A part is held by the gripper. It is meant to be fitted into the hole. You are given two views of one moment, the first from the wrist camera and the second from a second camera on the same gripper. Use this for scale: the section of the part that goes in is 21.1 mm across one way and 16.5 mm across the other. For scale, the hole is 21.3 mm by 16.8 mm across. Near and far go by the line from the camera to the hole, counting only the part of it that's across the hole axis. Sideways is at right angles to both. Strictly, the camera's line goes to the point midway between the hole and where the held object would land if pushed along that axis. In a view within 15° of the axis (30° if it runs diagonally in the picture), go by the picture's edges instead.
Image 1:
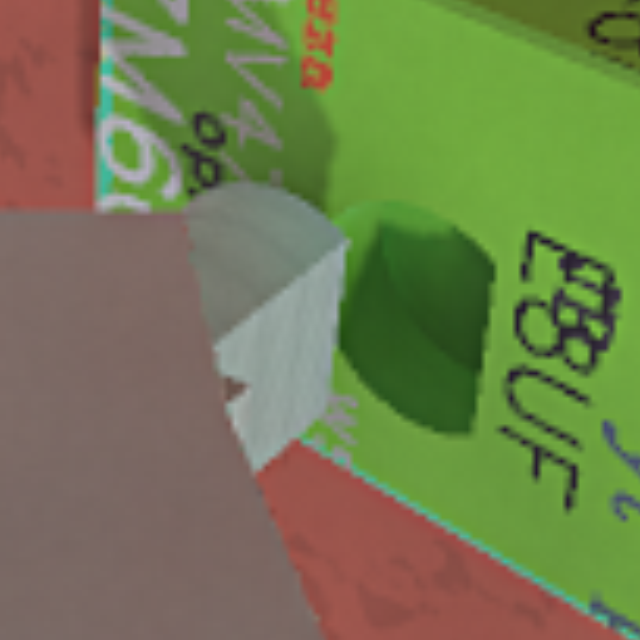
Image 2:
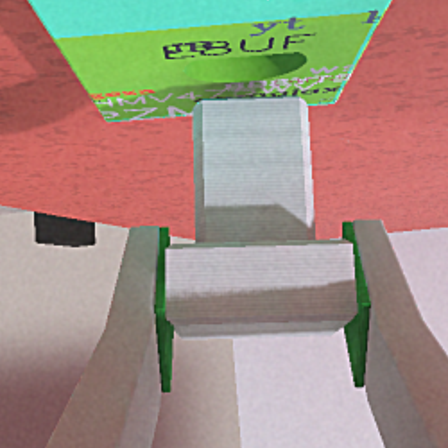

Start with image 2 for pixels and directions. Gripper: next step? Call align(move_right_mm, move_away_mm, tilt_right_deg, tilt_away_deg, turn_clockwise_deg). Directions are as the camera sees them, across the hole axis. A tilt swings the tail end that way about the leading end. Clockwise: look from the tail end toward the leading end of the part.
align(-0.1, -10.7, 3, 7, 0)

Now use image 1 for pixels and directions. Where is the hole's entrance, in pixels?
(420,320)

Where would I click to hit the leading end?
(277,296)

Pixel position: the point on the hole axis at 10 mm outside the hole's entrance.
(342,376)

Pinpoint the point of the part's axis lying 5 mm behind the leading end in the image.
(243,323)

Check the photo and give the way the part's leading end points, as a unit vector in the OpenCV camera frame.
[0.66, -0.40, 0.64]

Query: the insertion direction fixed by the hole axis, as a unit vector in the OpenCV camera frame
[0.74, -0.40, 0.54]

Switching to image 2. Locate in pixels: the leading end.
(249,107)

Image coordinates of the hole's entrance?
(245,66)

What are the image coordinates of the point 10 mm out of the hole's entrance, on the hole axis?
(250,122)

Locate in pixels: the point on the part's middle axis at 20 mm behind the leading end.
(254,214)

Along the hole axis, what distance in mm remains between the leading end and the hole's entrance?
5 mm

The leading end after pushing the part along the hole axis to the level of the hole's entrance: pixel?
(247,81)

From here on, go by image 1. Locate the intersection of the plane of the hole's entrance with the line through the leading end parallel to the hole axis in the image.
(315,270)
